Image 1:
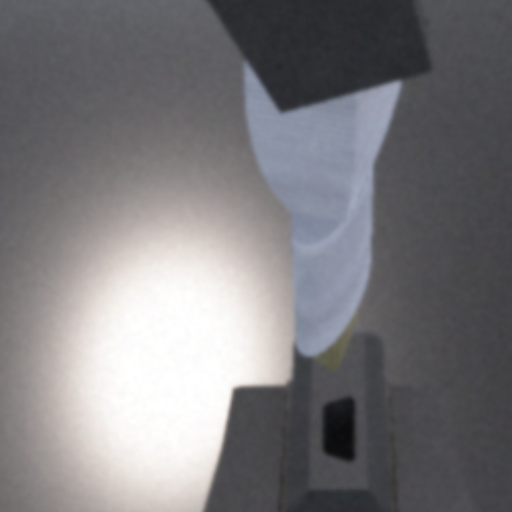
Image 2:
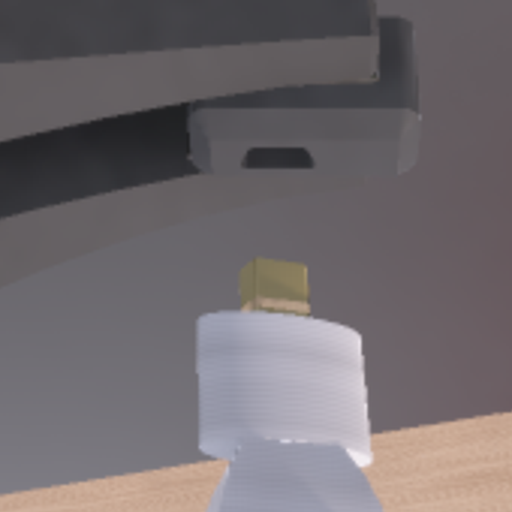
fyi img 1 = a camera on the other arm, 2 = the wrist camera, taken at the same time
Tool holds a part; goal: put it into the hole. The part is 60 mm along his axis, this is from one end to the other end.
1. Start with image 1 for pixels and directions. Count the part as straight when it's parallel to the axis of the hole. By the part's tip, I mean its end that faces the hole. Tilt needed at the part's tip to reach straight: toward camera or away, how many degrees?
Away, 3°
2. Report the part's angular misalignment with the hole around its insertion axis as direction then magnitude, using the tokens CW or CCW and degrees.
CW 18
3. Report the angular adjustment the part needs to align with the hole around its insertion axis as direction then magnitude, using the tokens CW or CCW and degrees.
CCW 18
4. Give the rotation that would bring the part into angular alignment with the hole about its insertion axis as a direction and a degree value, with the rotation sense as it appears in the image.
anticlockwise 18 deg
